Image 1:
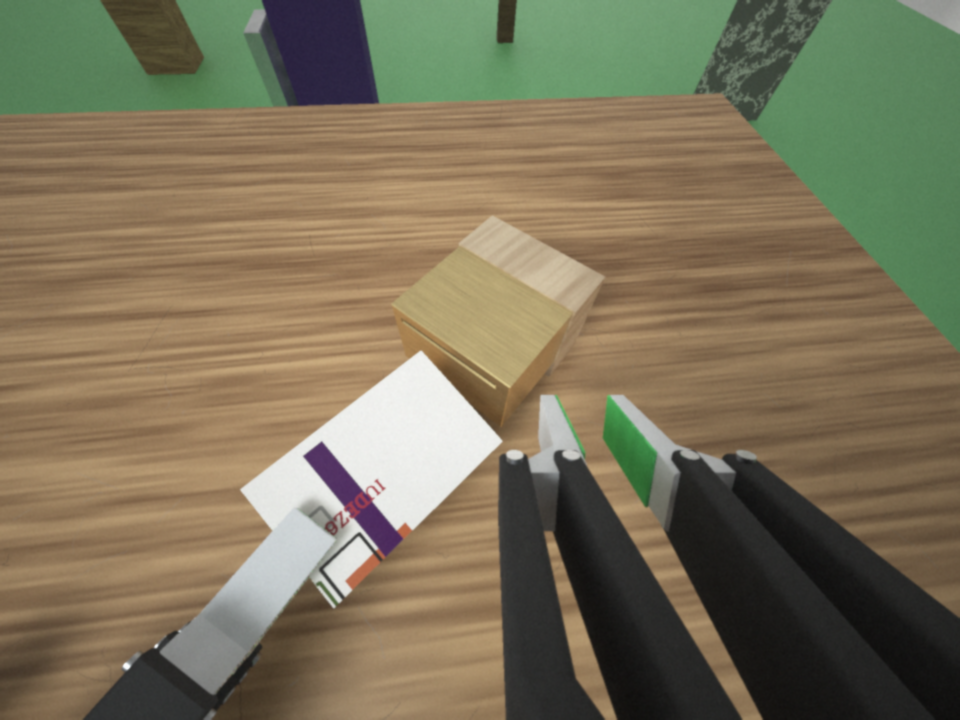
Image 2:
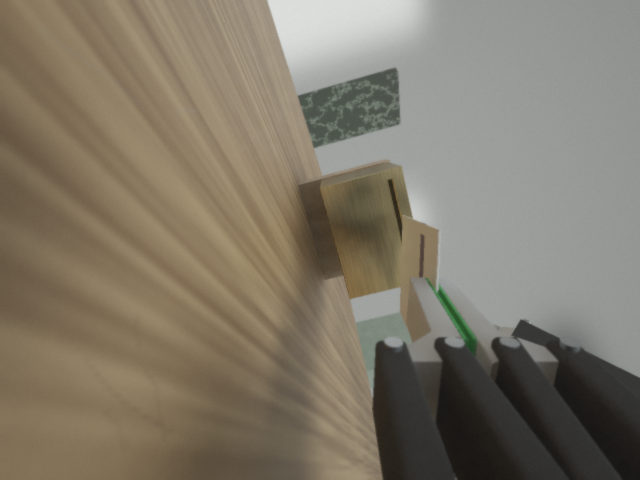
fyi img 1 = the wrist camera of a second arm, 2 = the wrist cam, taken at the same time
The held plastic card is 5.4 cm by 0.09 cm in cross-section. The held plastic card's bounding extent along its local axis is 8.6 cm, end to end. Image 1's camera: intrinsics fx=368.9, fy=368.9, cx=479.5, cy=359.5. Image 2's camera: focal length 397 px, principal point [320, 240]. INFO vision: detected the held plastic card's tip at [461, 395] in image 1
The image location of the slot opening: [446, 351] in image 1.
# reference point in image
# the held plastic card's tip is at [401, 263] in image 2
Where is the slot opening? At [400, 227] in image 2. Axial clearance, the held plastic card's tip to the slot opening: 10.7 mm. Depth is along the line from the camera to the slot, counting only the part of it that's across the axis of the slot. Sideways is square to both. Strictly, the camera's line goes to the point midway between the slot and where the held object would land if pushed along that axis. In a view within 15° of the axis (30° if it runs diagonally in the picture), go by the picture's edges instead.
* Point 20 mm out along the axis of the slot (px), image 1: [416, 381]
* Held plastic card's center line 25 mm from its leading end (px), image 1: [417, 432]
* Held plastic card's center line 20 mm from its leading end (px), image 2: [407, 270]
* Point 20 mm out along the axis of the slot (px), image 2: [407, 235]
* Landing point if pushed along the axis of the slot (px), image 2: [398, 258]
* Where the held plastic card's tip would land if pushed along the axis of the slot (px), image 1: [476, 378]
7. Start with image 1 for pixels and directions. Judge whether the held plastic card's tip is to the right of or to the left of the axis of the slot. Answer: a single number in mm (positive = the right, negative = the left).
+18
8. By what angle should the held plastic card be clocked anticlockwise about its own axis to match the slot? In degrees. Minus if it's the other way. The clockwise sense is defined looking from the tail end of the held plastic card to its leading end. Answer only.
+15.1
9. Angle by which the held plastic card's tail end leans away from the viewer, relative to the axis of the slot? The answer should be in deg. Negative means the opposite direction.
+2.9
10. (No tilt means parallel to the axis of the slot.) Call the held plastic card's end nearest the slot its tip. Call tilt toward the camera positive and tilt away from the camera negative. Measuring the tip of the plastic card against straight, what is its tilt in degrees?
+2.9°
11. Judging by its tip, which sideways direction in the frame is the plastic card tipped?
Right
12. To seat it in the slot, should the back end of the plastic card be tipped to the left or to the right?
right
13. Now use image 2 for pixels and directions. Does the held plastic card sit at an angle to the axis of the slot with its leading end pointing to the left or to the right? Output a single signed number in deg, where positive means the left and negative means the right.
-2.3
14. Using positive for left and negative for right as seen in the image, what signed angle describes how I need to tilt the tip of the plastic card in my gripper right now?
2.3°
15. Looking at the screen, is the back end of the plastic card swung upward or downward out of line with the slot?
upward
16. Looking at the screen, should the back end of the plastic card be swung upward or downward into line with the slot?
downward
